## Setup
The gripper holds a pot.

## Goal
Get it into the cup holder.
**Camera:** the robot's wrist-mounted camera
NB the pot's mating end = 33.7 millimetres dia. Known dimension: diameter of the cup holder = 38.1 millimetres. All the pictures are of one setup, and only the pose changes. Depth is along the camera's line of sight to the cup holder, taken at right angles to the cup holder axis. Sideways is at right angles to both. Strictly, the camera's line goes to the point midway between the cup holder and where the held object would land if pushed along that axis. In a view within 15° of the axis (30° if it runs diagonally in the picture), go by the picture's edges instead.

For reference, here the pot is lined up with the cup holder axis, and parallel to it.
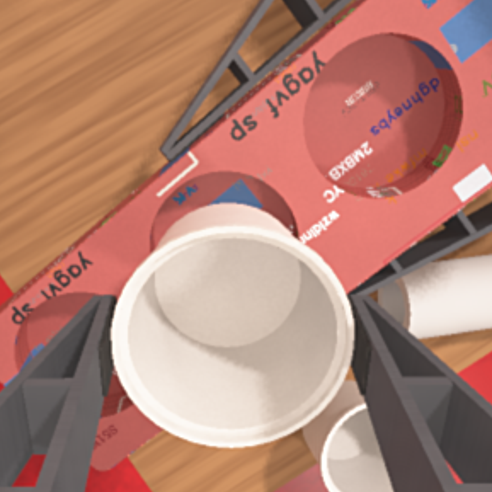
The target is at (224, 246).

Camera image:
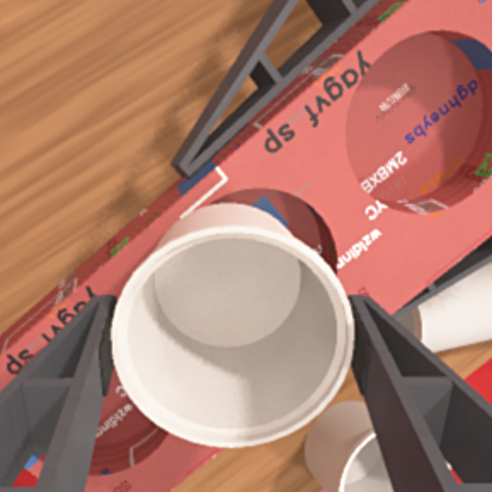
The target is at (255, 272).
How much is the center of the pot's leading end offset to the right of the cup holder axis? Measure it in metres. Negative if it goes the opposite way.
-0.0061
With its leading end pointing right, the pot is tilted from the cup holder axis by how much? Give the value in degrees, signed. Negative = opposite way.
7

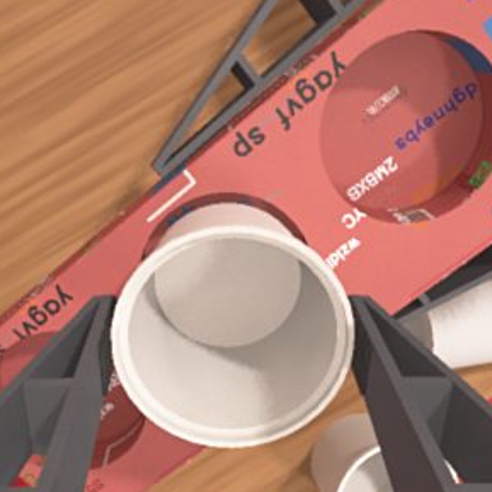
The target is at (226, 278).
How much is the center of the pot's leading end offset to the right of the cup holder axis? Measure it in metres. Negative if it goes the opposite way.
0.0002
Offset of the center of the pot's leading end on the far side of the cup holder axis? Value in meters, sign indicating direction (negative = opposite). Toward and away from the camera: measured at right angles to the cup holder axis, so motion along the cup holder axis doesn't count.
0.0001
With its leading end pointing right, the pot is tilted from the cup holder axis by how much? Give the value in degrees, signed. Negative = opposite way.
0

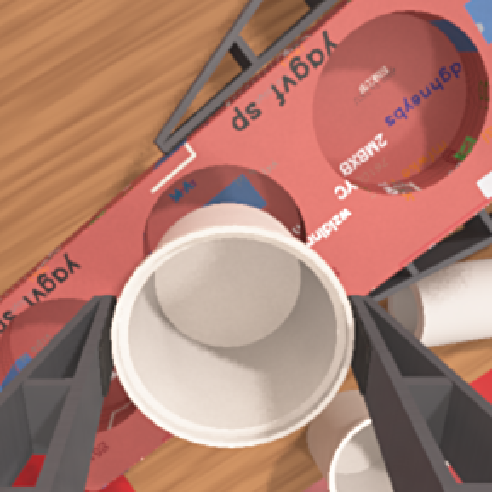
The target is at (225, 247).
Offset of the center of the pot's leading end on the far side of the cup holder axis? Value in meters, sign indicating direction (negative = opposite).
0.0040
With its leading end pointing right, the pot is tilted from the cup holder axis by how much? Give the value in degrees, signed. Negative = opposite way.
0

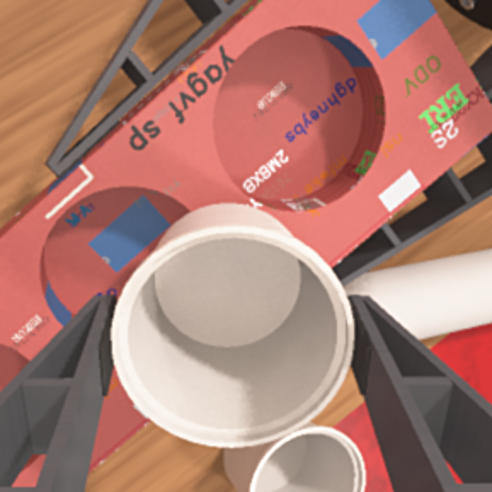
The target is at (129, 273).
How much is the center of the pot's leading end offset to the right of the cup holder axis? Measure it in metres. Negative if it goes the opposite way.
0.0192
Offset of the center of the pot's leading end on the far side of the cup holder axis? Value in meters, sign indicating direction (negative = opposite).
0.0082
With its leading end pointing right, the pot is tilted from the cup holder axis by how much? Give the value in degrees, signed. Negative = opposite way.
9

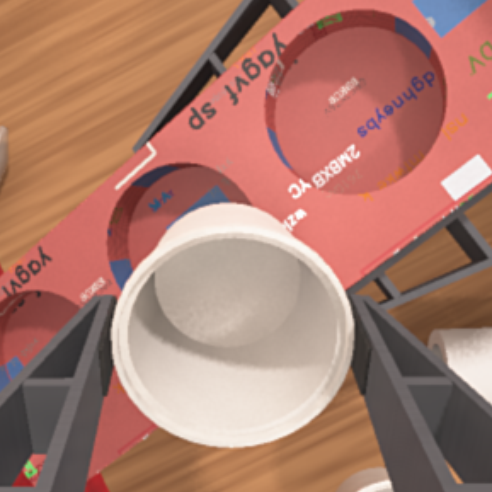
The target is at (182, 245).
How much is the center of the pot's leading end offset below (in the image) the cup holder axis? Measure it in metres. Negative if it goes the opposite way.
0.0098
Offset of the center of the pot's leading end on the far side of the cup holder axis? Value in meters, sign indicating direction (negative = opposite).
-0.0107
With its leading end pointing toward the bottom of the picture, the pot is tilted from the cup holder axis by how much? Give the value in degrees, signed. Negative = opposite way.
-17

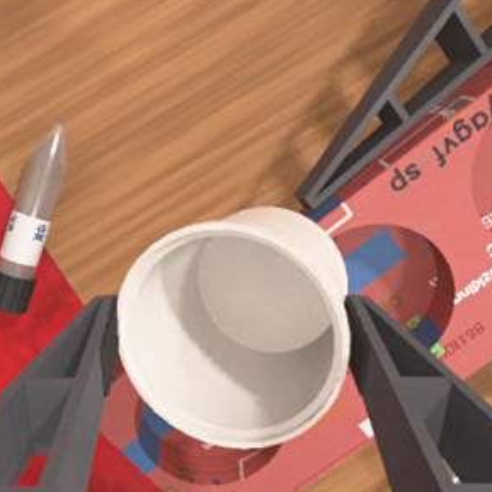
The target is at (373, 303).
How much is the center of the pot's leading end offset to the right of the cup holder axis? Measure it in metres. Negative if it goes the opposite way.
-0.0191
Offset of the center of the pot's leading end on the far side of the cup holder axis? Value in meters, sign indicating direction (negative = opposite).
-0.0178
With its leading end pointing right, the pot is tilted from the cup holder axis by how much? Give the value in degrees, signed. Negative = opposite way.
15

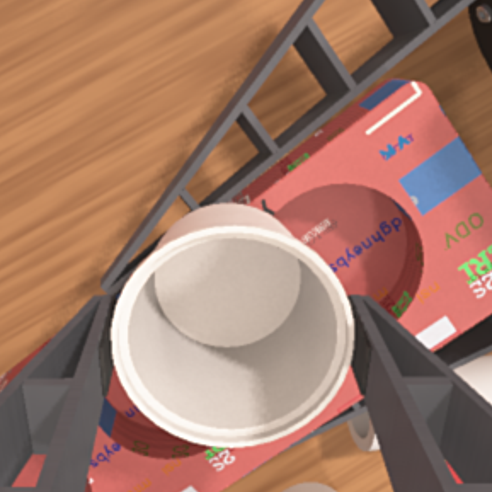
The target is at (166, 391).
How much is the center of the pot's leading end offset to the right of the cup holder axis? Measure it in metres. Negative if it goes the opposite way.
0.0128
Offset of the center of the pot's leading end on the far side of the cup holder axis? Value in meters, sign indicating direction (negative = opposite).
-0.0291
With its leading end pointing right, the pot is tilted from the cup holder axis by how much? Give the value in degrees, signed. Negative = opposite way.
0
